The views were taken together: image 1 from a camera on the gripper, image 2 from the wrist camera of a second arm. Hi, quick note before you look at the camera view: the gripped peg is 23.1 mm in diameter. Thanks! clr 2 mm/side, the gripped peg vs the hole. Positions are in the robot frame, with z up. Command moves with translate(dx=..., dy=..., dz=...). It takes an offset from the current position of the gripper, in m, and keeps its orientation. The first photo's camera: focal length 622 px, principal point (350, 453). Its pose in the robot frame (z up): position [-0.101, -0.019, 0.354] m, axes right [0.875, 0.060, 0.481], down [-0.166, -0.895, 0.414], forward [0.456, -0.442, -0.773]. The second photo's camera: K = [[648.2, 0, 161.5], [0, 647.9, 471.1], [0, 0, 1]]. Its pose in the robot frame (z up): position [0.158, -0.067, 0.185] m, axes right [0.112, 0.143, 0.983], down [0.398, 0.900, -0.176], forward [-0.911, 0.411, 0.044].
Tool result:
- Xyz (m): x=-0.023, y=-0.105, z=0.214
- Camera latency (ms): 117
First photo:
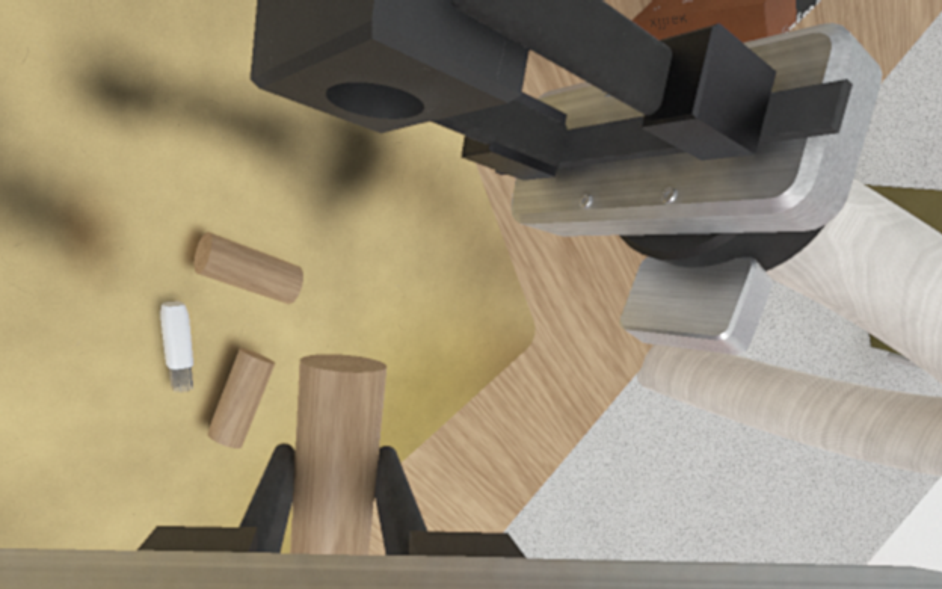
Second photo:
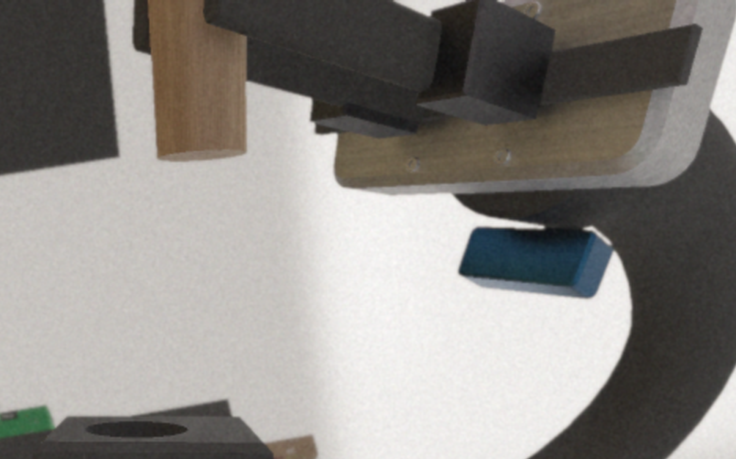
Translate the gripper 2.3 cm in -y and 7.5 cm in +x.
translate(dx=0.075, dy=-0.023, dz=0.000)
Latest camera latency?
117 ms
